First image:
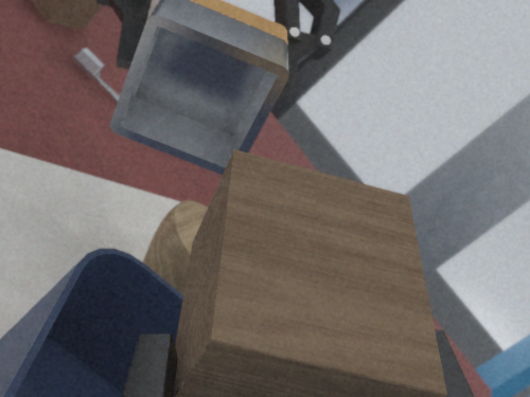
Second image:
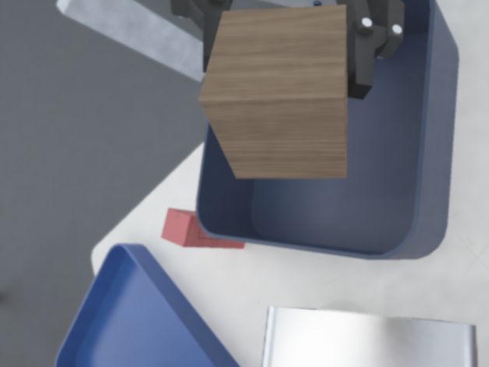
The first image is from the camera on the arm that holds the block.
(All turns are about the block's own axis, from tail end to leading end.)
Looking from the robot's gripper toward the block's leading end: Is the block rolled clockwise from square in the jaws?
Yes

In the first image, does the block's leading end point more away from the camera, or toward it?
Away

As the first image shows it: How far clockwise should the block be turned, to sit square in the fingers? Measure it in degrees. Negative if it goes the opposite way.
-20.6
